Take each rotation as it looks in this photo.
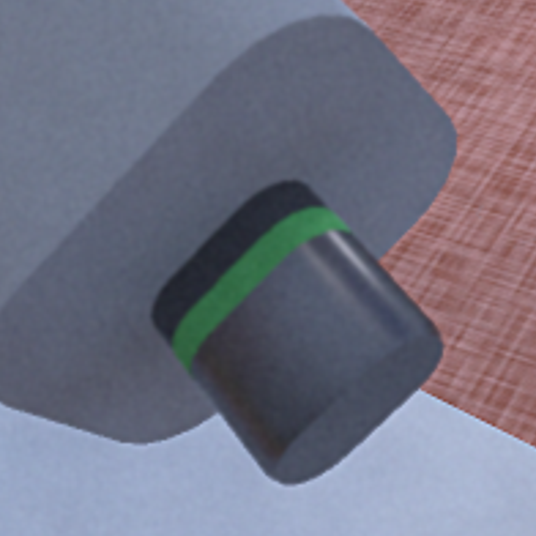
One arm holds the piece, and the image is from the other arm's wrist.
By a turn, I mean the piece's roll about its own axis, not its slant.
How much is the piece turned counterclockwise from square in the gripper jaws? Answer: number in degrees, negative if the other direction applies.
+29
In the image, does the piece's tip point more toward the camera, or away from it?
Toward
